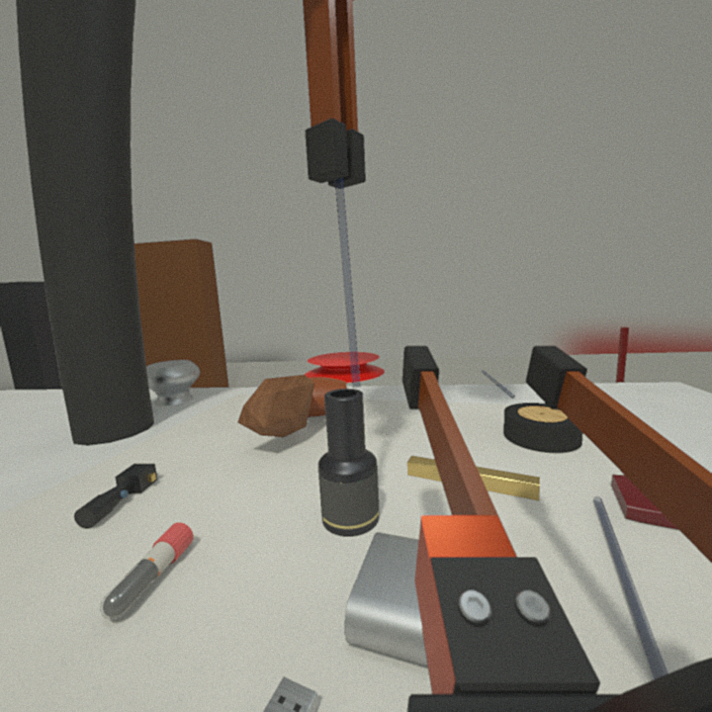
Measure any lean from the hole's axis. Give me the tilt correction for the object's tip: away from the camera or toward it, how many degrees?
Away from the camera, 2°
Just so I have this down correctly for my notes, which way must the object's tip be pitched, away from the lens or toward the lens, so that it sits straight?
Away
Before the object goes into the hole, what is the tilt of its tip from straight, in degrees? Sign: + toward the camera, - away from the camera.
+2°
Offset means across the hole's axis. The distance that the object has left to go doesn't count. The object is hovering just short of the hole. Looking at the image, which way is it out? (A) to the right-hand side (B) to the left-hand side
A
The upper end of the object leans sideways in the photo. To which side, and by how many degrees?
Left, 2°
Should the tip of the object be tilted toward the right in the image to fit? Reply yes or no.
no
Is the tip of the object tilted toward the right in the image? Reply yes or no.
yes
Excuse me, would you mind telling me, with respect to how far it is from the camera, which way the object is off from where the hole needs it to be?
Too far from the camera
